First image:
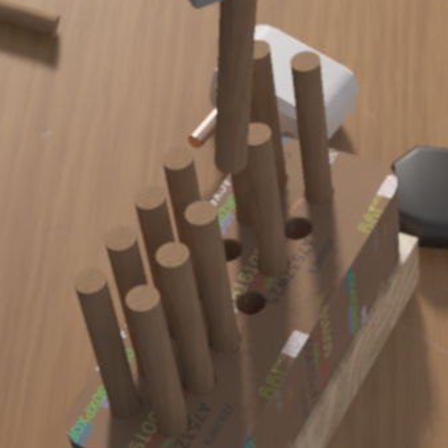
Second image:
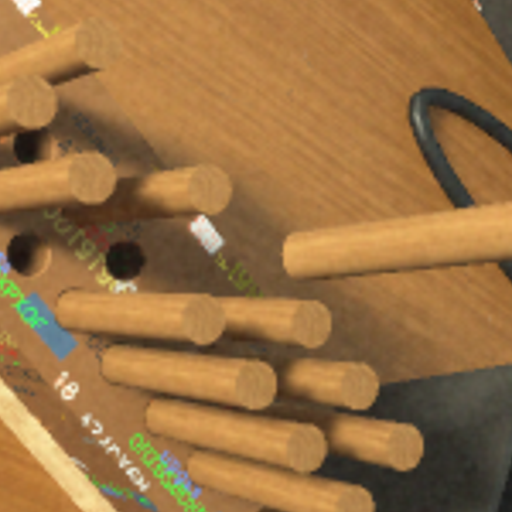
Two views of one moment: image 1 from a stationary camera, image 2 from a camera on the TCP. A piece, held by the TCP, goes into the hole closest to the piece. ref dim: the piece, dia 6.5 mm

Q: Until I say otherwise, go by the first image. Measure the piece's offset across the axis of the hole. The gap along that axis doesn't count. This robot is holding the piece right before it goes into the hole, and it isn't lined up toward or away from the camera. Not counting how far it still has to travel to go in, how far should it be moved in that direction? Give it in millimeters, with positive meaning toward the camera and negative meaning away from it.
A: -2.3 mm

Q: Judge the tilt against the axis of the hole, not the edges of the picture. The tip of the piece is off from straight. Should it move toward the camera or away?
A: toward

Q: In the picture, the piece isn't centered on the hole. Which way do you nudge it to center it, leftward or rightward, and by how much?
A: Leftward, 0.7 mm

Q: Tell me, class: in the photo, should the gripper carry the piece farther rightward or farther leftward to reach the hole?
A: It should carry it farther leftward.

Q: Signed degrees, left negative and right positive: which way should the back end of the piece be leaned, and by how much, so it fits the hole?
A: -7.0°
